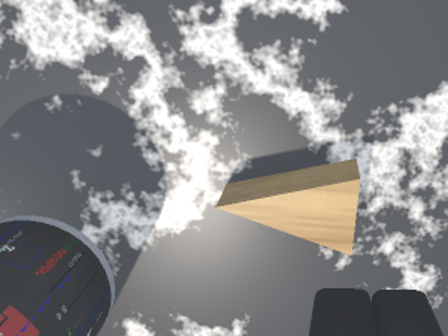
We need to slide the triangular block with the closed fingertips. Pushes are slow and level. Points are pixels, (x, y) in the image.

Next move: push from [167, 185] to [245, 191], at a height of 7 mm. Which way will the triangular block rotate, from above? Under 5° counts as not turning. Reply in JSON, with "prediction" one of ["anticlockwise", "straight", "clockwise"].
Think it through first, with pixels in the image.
In the image, it goes mostly right.
The center of mass is at [310, 201]. Projected to the push's height, it's at [310, 196].
The push's line passes through the center of mass.
Pushing right, through the center of mass, slides it with almost no turn.
Answer: {"prediction": "straight"}
